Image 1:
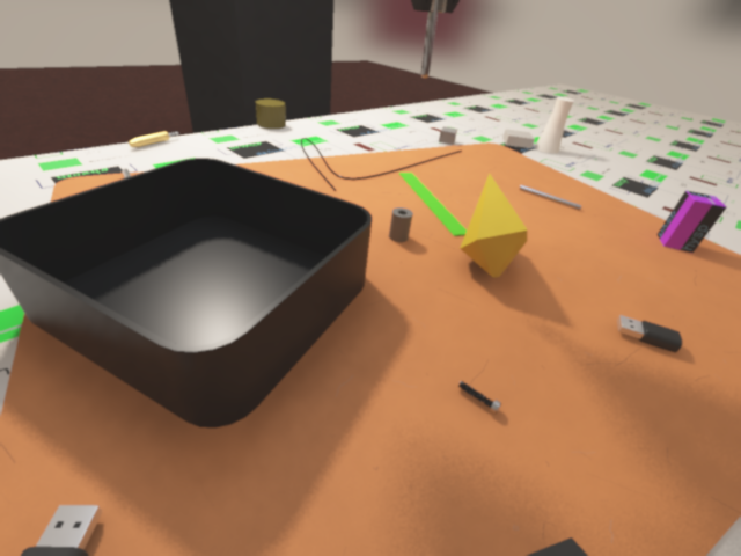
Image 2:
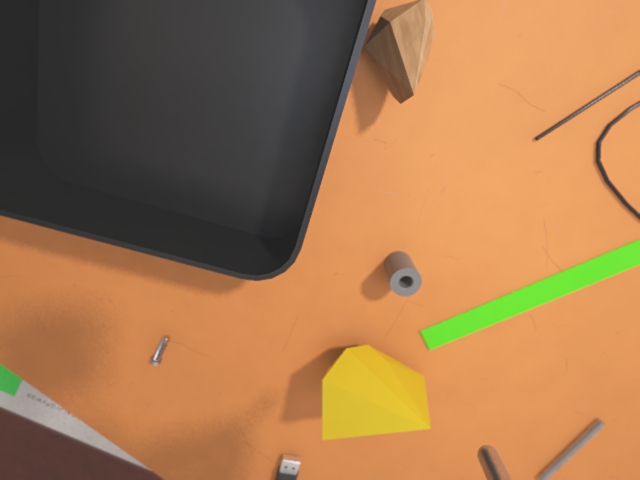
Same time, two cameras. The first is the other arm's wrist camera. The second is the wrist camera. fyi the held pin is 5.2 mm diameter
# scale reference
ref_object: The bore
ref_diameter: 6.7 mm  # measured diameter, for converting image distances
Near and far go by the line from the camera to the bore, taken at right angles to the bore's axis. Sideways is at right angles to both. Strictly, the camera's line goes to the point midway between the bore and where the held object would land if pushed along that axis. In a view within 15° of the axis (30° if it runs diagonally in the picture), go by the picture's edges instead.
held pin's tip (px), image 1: x=424, y=77
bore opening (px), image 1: x=402, y=212
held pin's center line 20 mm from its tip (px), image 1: x=429, y=38
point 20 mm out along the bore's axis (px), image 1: x=406, y=186
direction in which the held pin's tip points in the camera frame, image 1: [-0.06, 0.79, 0.61]
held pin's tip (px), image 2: x=484, y=447
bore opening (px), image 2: x=405, y=282
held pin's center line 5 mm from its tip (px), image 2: x=492, y=466
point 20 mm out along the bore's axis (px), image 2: x=415, y=304
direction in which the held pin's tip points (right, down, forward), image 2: [0.00, -0.31, 0.95]
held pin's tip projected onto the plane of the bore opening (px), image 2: x=407, y=281
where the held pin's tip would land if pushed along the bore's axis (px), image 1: x=402, y=211
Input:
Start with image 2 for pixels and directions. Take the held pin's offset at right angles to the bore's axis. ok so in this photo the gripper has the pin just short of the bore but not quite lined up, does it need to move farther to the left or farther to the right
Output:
farther to the left
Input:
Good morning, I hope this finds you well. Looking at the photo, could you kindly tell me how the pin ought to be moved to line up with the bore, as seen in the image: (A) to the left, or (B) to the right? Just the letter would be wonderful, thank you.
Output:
A
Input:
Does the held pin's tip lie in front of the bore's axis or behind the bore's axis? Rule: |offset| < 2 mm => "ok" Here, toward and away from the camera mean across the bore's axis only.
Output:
ok
